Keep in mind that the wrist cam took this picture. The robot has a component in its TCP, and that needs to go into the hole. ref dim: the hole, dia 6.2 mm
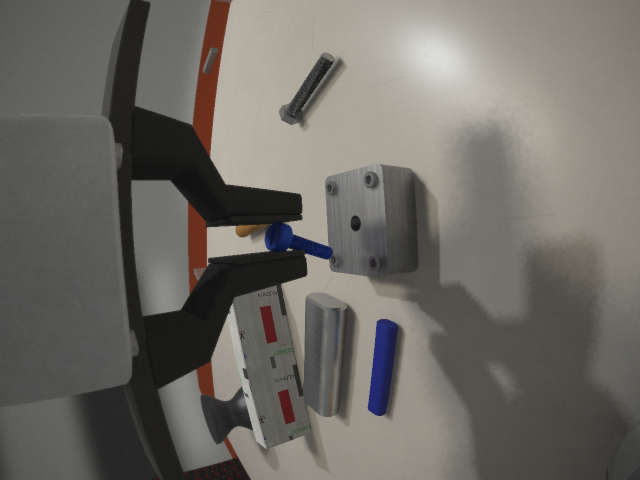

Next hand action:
Tilt the component's rear end 18 deg down in the image and 11 deg away from the camera, pivoting on its tip. Move the component 10 mm up in the image and 1 mm towards the camera. Then guide it straight in.

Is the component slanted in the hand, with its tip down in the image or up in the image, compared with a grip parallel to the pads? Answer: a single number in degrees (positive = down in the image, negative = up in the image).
18

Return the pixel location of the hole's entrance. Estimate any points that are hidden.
(355, 223)

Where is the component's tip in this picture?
(328, 253)

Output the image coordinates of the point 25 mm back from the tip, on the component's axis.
(273, 235)

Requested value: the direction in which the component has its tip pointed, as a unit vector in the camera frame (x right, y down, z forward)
[0.69, 0.25, 0.68]

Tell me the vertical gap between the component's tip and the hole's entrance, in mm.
14 mm

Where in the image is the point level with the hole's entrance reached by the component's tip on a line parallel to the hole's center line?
(356, 250)
